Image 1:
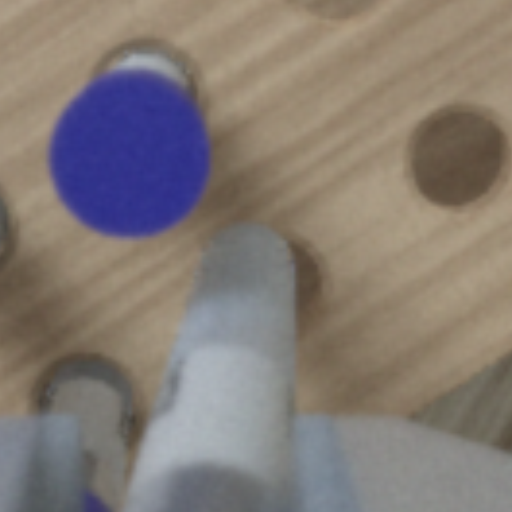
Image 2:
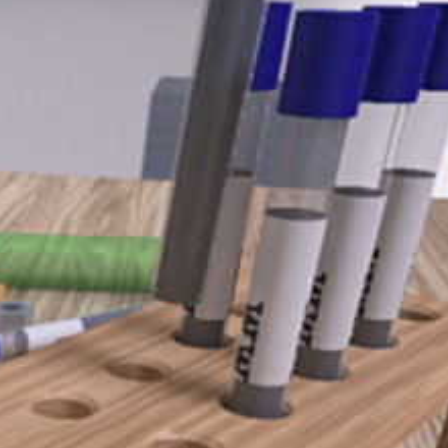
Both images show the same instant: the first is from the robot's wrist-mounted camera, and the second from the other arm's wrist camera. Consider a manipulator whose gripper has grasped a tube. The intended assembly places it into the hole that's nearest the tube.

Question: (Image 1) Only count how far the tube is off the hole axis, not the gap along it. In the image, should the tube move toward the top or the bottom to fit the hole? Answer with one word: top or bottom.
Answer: bottom
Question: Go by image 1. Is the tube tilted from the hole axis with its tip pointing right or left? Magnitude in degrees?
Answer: Right, 4°
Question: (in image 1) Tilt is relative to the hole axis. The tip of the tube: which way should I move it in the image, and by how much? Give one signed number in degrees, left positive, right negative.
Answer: 4°
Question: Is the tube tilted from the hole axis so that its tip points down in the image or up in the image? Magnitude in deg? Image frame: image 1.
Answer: Up, 1°
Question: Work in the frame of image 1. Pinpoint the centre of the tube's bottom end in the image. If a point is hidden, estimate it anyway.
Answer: [246, 268]
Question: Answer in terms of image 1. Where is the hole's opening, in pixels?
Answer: [272, 288]
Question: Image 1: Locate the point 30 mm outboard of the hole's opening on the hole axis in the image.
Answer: [290, 350]
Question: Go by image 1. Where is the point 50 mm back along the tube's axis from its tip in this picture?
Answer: [226, 408]
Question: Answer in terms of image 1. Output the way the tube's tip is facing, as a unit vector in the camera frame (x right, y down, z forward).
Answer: [0.05, -0.24, 0.97]
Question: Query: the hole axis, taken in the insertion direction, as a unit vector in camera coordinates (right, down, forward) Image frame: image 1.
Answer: [-0.01, -0.22, 0.98]
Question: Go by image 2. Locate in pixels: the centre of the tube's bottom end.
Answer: [176, 298]
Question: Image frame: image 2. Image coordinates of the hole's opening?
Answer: [137, 368]
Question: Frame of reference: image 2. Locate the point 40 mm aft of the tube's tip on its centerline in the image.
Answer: [229, 32]
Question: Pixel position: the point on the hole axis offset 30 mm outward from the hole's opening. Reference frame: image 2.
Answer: [161, 196]
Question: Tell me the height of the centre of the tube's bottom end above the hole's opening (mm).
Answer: 14.1 mm
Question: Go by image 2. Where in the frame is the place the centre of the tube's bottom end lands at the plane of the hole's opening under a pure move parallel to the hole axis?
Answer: [164, 376]
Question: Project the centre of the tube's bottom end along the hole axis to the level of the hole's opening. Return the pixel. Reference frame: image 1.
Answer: [241, 245]
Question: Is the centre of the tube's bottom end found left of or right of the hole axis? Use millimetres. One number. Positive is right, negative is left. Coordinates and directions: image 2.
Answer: +4.9
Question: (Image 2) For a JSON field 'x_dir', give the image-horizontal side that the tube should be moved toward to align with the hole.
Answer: left
